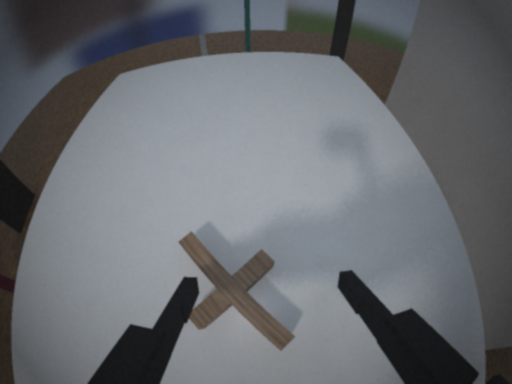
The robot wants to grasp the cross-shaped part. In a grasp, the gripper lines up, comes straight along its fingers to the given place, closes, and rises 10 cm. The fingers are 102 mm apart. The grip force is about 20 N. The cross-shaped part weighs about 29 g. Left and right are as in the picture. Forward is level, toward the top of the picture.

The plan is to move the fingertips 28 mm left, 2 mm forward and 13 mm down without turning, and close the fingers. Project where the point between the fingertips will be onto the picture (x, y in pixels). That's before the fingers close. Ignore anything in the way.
[232, 284]

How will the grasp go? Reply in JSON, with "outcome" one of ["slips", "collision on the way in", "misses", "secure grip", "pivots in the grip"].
{"outcome": "secure grip"}
